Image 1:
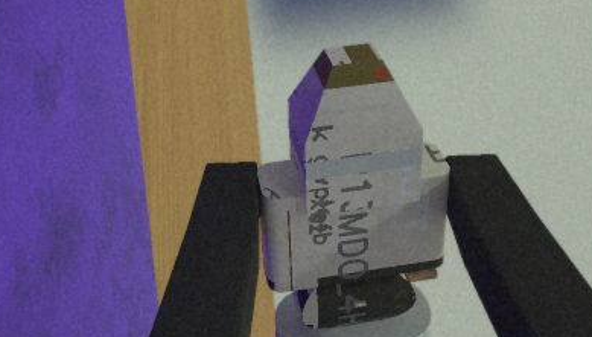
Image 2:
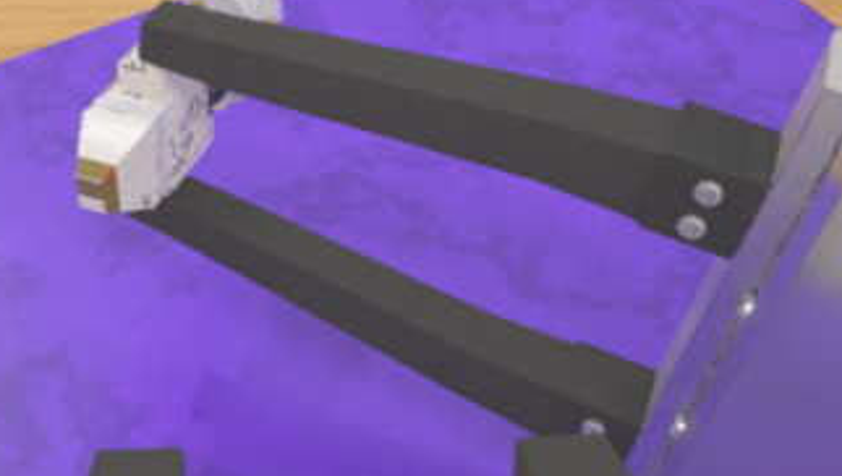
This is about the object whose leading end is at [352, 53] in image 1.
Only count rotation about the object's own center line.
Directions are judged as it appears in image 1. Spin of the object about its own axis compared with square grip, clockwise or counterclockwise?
Counterclockwise

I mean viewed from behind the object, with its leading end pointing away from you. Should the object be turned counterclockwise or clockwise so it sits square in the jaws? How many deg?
Counterclockwise, 9.1 degrees
